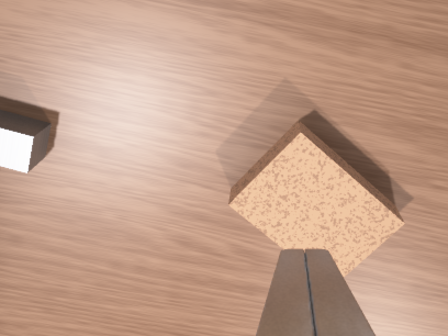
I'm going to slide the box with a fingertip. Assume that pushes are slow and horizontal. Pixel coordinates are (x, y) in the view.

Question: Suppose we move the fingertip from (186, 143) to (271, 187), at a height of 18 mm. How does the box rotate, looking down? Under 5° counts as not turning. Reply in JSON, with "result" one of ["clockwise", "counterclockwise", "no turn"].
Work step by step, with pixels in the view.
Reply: In the view, it goes mostly right.
The center of mass is at (315, 205). Projected to the push's height, it's at (316, 209).
The push's line passes through the center of mass.
Pushing right, through the center of mass, slides it with almost no turn.
Answer: {"result": "no turn"}
